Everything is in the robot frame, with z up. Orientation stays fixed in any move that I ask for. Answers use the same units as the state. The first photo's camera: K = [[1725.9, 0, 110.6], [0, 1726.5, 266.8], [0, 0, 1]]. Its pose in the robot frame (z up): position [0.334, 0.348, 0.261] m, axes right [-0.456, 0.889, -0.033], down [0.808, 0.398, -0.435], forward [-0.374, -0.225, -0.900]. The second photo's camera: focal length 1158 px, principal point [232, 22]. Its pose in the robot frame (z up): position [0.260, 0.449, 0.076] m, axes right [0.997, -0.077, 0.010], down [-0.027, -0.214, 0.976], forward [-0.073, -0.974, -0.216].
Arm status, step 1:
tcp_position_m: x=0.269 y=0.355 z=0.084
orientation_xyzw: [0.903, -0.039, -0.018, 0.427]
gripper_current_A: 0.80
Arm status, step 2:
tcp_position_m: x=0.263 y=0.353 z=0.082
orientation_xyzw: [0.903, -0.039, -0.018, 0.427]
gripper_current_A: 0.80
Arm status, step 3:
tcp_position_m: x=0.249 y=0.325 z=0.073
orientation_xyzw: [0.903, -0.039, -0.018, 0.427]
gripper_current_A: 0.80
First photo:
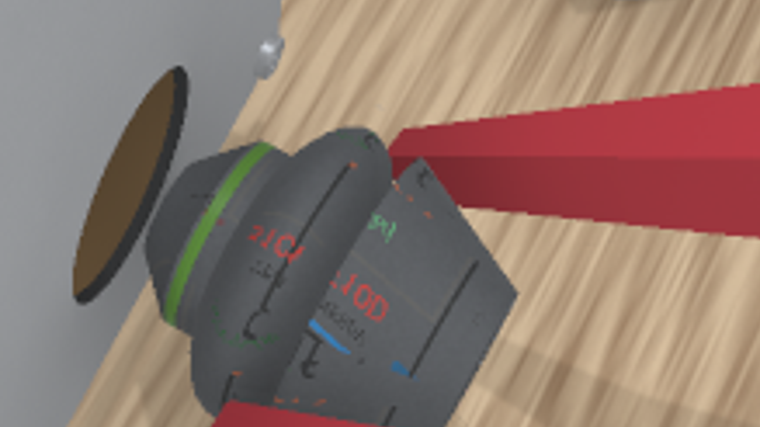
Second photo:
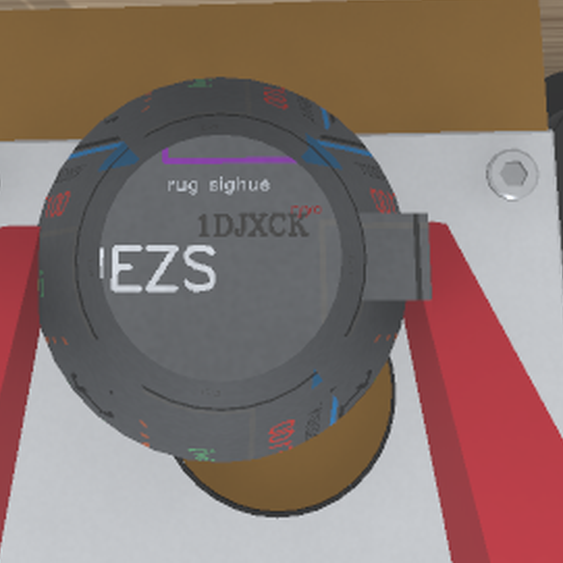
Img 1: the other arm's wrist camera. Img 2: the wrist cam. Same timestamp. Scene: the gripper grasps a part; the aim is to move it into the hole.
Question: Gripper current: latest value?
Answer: 0.80 A
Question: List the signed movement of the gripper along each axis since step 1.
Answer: x=-0.020 y=-0.030 z=-0.011
